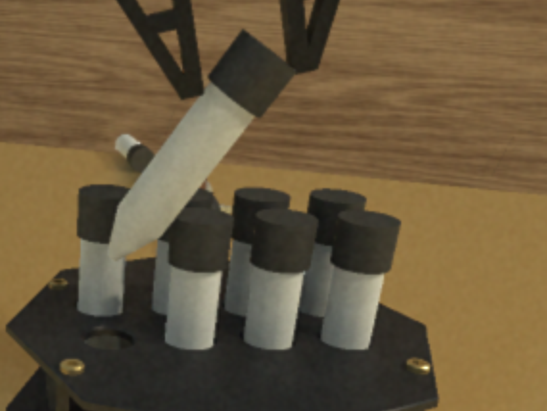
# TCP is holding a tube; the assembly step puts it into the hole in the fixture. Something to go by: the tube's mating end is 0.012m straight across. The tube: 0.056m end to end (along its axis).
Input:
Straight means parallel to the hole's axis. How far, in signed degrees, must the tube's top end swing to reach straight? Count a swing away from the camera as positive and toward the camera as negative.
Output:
+3°

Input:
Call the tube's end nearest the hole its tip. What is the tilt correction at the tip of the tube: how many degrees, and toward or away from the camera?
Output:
3° toward the camera

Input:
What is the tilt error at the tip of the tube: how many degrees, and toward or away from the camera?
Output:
3° away from the camera

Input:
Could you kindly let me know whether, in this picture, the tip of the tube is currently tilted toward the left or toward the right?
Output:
The tip is tilted toward the left.

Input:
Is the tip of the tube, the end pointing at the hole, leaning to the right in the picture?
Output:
No

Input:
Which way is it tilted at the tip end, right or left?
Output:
left
